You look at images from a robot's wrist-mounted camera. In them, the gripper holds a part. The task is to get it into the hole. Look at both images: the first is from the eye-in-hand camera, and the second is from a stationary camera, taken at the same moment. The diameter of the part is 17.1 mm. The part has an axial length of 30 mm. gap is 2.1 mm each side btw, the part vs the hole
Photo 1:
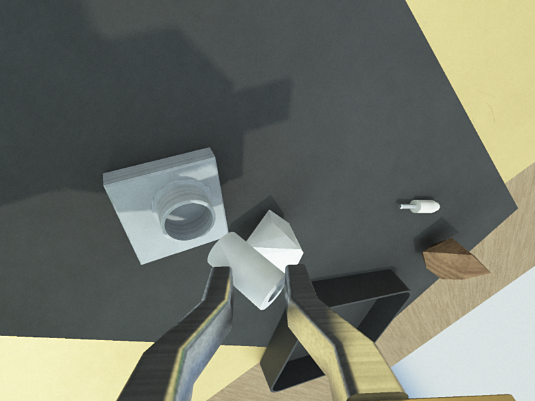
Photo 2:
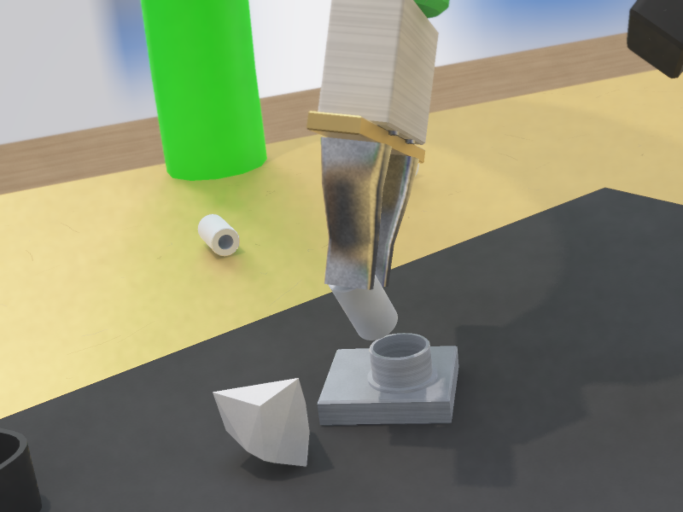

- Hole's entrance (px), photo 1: [189, 222]
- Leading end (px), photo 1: [222, 247]
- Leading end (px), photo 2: [377, 322]
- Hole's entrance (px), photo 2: [399, 345]
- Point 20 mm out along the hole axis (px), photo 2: [394, 299]
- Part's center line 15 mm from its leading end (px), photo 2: [363, 298]
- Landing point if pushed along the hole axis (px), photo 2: [380, 357]
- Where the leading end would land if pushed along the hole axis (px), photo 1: [212, 225]
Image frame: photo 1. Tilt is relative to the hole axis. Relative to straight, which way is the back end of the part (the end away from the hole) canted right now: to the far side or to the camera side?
Far side
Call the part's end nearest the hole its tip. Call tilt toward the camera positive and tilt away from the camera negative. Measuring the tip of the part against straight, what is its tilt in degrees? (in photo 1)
+16.2°
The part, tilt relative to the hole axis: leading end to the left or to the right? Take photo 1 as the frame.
Left
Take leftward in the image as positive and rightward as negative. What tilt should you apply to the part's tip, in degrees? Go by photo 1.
-24.7°
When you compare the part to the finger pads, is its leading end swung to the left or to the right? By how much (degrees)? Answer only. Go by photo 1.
46.9 degrees left
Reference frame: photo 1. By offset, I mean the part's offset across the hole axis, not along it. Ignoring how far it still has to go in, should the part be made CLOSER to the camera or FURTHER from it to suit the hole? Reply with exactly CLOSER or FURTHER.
CLOSER
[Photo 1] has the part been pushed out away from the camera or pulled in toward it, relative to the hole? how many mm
pushed out away from the camera, 7.2 mm
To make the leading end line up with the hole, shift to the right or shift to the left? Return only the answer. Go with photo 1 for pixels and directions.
Left
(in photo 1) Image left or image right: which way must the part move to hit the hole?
Image left
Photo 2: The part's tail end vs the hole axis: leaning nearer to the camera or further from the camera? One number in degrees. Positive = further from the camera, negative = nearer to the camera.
-24.6
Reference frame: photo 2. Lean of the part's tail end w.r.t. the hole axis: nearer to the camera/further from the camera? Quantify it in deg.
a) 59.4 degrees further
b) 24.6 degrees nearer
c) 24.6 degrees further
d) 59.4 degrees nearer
b
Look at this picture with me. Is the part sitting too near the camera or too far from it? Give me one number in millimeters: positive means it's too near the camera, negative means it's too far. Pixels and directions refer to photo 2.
+8.6 mm
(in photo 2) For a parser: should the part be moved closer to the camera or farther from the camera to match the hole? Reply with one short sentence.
It should be moved farther from the camera.
